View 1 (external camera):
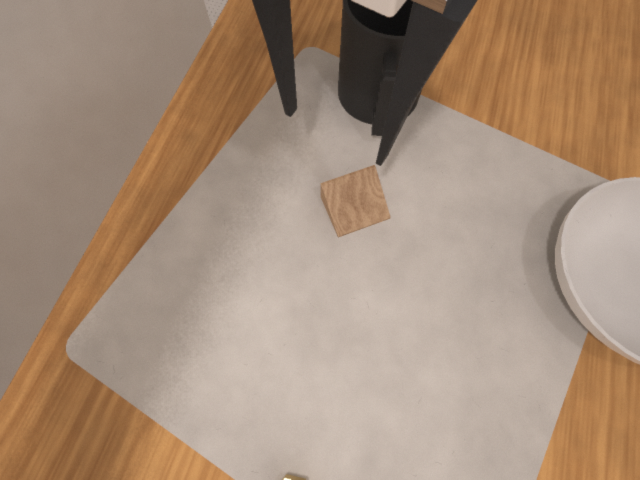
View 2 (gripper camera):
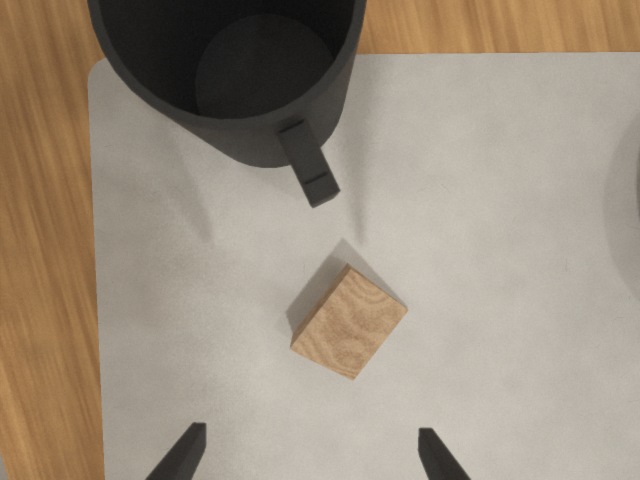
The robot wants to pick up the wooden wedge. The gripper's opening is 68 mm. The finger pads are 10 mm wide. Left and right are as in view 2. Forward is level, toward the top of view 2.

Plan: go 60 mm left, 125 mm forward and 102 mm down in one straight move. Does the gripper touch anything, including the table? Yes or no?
Yes
